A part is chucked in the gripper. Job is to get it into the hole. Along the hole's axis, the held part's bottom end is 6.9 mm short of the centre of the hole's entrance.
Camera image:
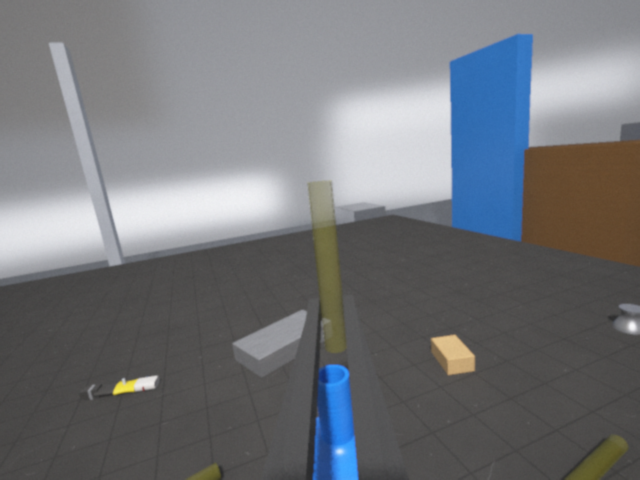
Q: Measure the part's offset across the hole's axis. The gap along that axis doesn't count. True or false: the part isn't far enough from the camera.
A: False

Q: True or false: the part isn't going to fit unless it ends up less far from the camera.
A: True

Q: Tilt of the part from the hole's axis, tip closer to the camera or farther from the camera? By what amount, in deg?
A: 1 deg closer

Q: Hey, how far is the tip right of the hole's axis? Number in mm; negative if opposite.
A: 4

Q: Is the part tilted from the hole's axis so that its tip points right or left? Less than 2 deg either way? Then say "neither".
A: neither

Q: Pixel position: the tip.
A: [336, 347]

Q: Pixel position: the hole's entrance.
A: [331, 375]

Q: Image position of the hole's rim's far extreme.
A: [330, 367]

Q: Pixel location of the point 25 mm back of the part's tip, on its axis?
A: [331, 297]

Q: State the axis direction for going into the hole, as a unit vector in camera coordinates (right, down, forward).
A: [0.11, 0.96, 0.25]

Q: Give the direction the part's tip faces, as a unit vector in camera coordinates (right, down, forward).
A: [0.10, 0.97, 0.23]

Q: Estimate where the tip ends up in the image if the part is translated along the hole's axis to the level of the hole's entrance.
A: [337, 359]
